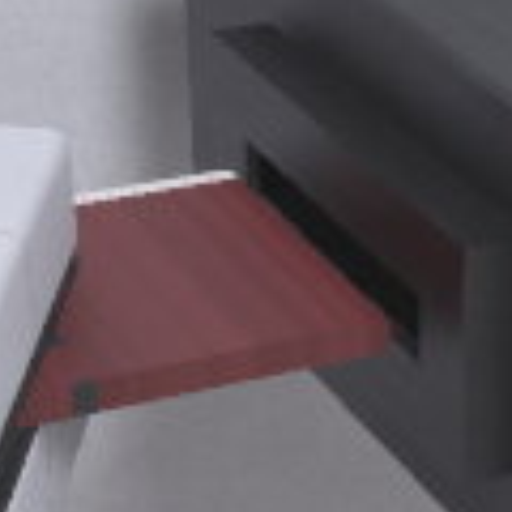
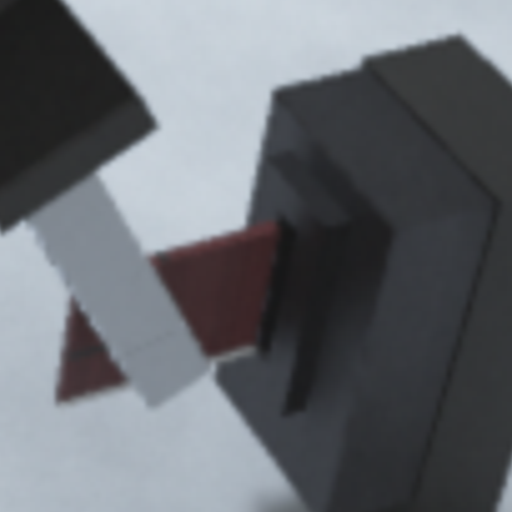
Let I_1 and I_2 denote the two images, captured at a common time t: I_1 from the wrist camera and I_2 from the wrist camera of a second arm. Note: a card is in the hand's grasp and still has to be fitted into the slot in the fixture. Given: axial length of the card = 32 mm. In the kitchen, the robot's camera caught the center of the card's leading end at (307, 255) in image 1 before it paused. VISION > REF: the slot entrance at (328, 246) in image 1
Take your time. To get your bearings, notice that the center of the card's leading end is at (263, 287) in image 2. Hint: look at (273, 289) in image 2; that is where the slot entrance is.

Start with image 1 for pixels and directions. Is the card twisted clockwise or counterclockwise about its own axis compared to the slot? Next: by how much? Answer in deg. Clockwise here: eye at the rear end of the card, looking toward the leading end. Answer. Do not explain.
0.0°
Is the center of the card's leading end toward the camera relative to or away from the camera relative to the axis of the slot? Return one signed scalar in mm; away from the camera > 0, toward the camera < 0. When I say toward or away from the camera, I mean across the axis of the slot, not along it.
-0.8
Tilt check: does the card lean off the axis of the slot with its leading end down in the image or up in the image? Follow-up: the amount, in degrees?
0.0°
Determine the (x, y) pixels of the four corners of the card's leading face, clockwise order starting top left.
(231, 168), (391, 319), (391, 351), (233, 198)
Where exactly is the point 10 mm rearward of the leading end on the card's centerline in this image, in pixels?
(153, 284)
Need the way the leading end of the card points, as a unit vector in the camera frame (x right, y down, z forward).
[0.84, -0.23, 0.49]
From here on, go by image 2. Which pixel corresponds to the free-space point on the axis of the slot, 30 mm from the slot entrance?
(89, 341)
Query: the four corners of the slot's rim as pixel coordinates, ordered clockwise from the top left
(281, 217), (293, 231), (265, 358), (253, 344)
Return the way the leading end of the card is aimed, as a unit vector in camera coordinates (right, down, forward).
[0.92, -0.17, 0.36]
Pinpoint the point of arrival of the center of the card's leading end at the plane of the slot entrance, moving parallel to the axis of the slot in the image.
(273, 284)
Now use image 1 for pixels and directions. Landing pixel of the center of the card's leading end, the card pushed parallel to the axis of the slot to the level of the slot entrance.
(334, 250)
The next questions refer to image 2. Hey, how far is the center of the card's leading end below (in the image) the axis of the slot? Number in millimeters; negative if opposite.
-0.6
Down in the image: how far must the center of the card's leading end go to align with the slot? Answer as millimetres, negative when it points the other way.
0.6
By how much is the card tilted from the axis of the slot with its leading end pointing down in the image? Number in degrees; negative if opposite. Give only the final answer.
0.0
